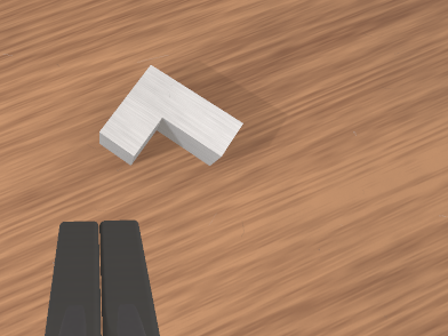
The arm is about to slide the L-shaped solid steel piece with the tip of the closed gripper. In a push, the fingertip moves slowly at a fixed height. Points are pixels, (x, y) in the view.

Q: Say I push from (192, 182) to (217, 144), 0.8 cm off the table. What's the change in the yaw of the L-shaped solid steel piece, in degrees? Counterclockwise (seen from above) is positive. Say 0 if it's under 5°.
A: 21
